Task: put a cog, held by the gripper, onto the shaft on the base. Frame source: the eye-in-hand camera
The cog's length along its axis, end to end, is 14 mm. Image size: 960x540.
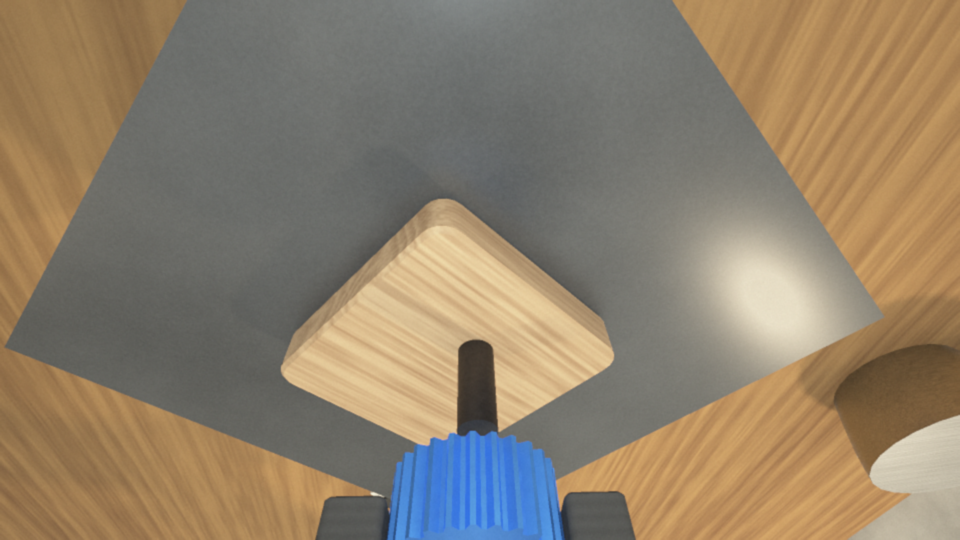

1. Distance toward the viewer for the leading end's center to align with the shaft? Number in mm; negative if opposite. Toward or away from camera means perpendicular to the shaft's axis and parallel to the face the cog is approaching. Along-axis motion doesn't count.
0

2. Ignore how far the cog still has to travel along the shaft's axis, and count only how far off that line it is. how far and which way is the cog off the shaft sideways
1 mm left

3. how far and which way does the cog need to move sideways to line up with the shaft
1 mm right

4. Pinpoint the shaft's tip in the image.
(477, 432)

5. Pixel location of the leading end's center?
(474, 476)

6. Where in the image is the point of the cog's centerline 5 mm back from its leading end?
(474, 506)

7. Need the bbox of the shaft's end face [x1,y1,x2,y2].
[456, 419, 498, 443]

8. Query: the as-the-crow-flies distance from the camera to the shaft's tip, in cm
9.3 cm

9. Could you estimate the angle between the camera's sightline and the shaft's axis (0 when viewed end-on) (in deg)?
57 degrees

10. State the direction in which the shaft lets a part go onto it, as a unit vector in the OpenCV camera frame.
[-0.03, -0.62, 0.78]

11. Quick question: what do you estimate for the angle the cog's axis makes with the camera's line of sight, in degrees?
62 degrees

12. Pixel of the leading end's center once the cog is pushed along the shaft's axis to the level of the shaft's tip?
(473, 431)

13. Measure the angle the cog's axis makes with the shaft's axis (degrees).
1 degree
